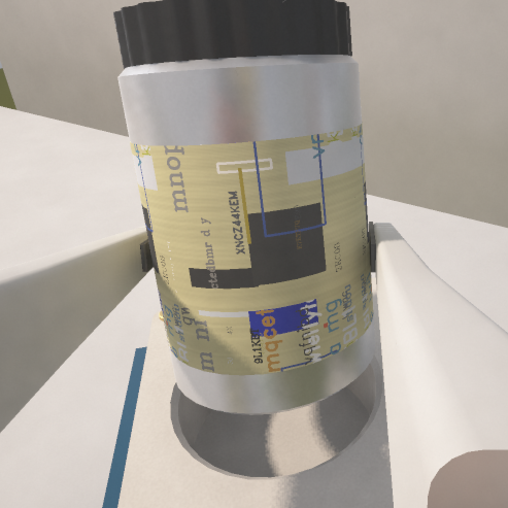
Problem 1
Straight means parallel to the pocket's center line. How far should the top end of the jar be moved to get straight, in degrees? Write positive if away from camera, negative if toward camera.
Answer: -13°

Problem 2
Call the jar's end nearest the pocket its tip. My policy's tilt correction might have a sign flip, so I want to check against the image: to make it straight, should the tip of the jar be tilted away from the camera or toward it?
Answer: The tip should be tilted away from the camera.

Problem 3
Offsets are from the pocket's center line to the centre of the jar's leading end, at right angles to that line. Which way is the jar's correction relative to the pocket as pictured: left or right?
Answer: Left

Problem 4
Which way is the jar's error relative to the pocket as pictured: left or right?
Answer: Right
